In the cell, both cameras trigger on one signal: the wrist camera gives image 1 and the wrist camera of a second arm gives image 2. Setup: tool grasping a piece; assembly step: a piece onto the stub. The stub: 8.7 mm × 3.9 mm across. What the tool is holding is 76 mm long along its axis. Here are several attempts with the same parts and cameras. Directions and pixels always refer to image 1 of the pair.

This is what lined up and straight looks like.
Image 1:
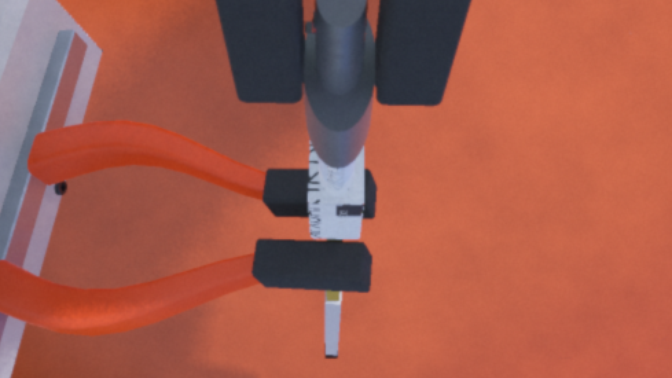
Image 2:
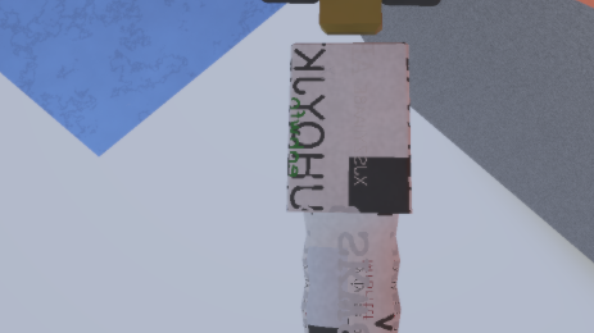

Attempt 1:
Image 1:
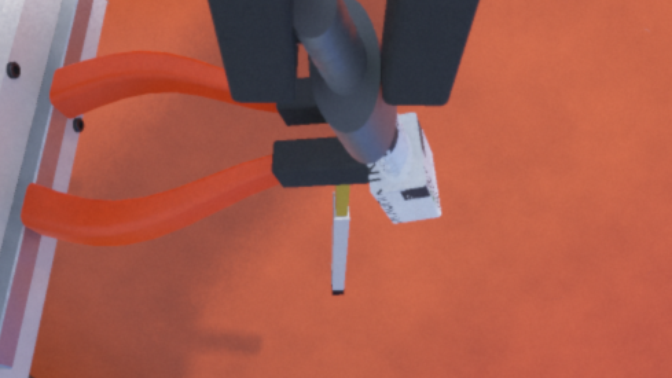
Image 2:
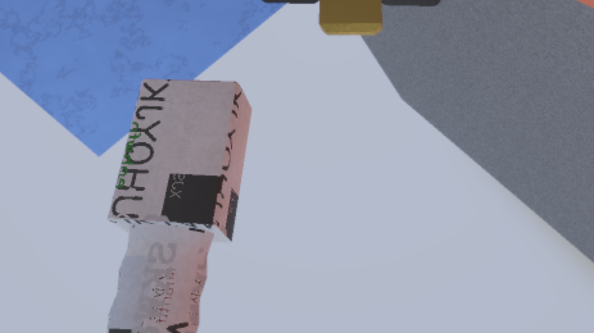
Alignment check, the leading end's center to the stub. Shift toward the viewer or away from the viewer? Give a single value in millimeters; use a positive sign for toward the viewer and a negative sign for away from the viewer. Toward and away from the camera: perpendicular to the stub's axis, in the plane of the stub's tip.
-21.9

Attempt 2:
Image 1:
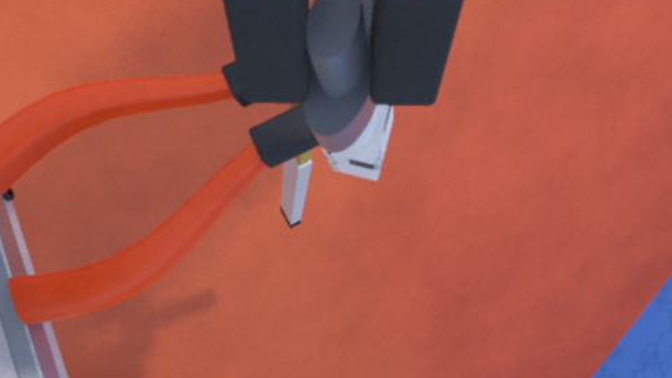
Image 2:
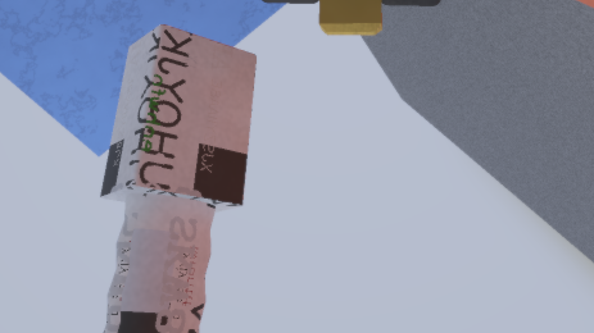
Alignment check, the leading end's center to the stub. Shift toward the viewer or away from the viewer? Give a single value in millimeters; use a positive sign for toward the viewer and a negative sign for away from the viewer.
-16.1
